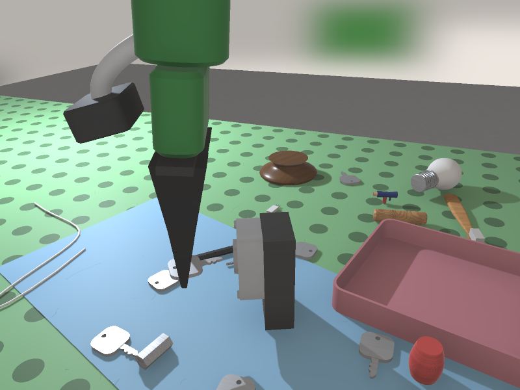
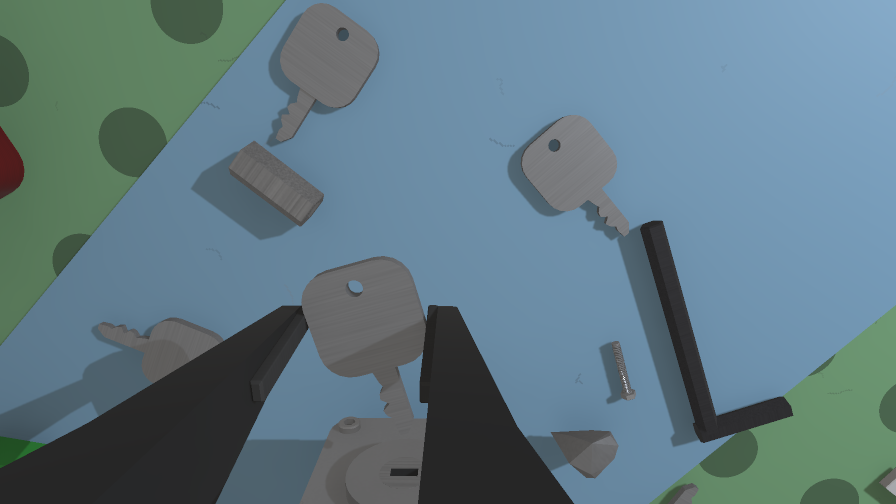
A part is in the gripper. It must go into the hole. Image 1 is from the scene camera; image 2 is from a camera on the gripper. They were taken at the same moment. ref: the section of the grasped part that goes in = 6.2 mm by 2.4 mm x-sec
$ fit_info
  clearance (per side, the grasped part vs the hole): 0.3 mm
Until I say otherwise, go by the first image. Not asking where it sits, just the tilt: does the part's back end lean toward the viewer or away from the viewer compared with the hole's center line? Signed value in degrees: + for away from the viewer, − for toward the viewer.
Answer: -13

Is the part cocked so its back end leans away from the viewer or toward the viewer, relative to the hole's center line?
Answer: toward

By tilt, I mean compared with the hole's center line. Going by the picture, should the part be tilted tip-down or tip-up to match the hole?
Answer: tip-down

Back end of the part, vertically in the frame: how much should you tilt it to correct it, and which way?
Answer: 9°, up
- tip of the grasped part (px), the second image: (405, 432)

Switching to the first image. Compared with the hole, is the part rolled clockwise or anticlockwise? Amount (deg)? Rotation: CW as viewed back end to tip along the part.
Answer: 0°
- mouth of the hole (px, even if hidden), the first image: (233, 256)
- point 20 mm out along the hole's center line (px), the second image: (402, 398)
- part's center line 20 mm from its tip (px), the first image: (198, 264)
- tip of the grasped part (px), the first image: (222, 259)

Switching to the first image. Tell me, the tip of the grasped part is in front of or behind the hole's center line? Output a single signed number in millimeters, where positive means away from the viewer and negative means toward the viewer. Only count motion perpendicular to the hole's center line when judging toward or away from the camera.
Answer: 1.4

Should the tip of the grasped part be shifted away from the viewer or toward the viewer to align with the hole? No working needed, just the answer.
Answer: toward
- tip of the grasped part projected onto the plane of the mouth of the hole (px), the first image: (233, 258)
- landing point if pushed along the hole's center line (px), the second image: (405, 466)
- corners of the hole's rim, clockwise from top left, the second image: (391, 468), (418, 468), (417, 476), (389, 476)
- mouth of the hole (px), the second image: (404, 472)
